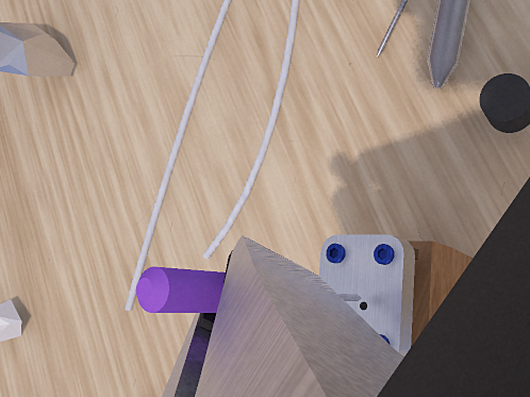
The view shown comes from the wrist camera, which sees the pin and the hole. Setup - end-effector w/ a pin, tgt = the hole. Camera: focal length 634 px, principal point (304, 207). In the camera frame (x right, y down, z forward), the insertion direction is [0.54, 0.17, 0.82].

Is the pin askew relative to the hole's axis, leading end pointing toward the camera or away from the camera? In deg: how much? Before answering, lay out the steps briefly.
Leading end at (361, 298)
50 mm back along its center line: (244, 293)
If it were straight, that would be at (247, 285)
The difference has a component of 2.5 px away from the camera
At about 3.85 px/mm, that's 2.5 / 3.85 = 0.6 mm
Its tail end leans asin(0.6 / 50) = 1° that way, so its leading end points toward the camera
So: Toward, 1°
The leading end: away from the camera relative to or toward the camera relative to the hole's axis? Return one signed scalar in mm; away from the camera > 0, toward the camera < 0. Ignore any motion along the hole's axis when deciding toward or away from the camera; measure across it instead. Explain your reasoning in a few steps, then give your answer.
Leading end at (361, 298), hole at (363, 306)
Gap along the axis ≈ 2.7 mm
Pushed straight in, it lands at (366, 298)
Its miss has a component of 1.9 px toward the camera
Scale that way ≈ 3.27 px/mm
Offset = 1.9 / 3.27 = 0.6 mm
So: -0.6
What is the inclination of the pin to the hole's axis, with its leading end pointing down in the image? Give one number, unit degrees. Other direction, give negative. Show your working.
Leading end at (361, 298)
50 mm back along its center line: (244, 293)
If it were straight, that would be at (247, 285)
The difference has a component of 7.8 px down in the image
At about 4.93 px/mm, that's 7.8 / 4.93 = 1.6 mm
Its tail end leans asin(1.6 / 50) = 2° that way, so its leading end points up in the image
So: -2
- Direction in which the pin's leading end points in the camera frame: [0.55, 0.14, 0.82]
